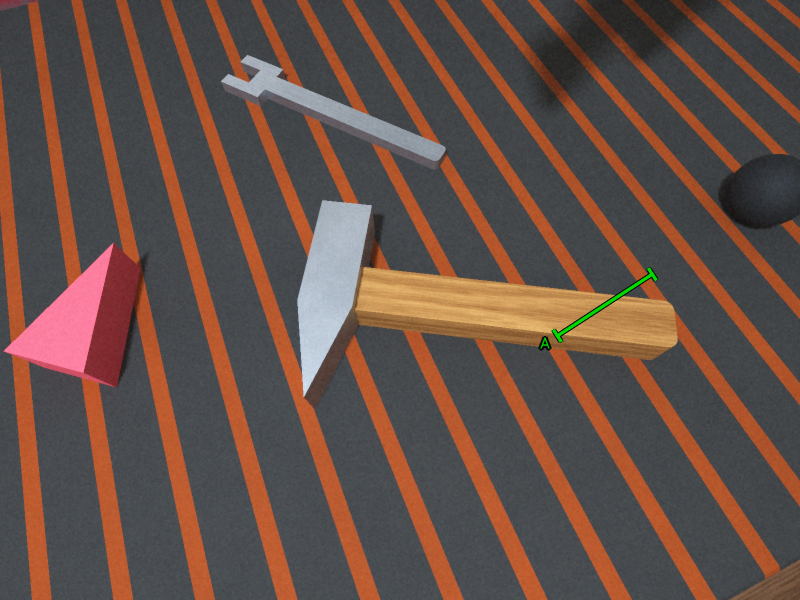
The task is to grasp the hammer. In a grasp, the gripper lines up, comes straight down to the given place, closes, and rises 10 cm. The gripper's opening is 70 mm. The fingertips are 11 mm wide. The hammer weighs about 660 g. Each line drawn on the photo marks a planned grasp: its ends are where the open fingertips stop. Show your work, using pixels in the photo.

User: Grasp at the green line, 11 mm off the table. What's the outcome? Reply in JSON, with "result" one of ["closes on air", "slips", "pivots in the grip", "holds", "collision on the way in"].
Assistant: Open fingertips: (557, 335) and (652, 274)
Way in: a finger hits the hammer at (567, 335).
Answer: {"result": "collision on the way in"}
